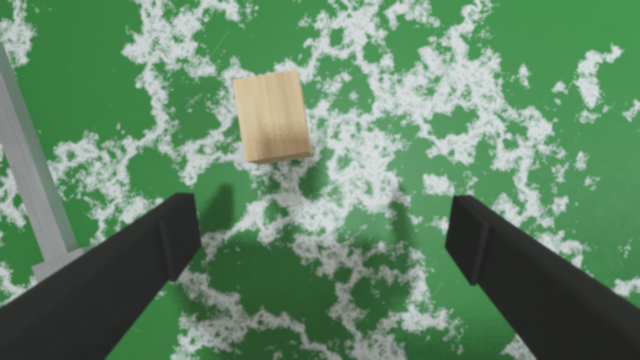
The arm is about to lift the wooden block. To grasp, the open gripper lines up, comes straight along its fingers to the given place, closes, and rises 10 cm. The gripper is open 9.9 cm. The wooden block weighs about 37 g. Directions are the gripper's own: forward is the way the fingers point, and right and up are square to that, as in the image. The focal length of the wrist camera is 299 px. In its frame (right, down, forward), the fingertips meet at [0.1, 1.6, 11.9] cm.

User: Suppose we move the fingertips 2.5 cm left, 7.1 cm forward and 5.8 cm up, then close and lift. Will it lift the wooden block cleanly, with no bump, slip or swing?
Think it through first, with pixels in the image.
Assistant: Open fingertips: [190, 66] and [368, 66]
Their height above the table: 3.6 cm
Way in: clear.
The fingers overlap it by 0.5 cm from their tips.
Width at the pads: 3.5 cm
Once gripped, the pads press on it head-on.
Weight: about 37 g
Center of mass: [276, 122]
The pads can hold that.
Answer: Yes.

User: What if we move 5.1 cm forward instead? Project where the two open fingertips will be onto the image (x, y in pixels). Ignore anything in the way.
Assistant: [234, 177] and [412, 178]

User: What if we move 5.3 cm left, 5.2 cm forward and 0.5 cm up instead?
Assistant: [141, 167] and [317, 169]

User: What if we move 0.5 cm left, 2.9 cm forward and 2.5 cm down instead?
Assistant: [218, 236] and [408, 238]

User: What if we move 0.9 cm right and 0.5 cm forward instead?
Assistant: [224, 214] and [465, 216]
